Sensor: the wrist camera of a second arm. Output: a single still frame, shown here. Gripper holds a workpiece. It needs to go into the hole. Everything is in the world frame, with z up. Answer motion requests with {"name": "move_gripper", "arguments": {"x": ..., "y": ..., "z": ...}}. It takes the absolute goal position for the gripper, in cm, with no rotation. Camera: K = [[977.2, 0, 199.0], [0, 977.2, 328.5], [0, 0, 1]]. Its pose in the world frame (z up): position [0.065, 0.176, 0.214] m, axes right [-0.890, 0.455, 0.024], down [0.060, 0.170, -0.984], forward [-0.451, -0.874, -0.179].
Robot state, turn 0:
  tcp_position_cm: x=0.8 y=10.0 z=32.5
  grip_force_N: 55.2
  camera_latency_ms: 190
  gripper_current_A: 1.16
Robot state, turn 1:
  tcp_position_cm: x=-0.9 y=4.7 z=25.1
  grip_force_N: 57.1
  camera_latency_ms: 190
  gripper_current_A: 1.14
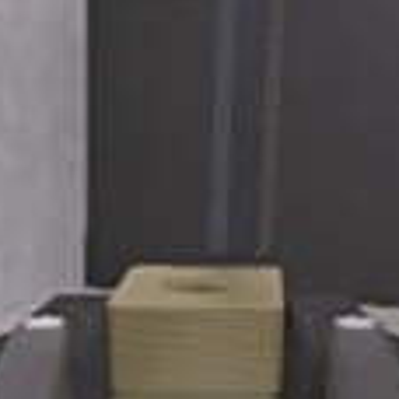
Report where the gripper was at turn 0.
x=0.8 y=10.0 z=32.5
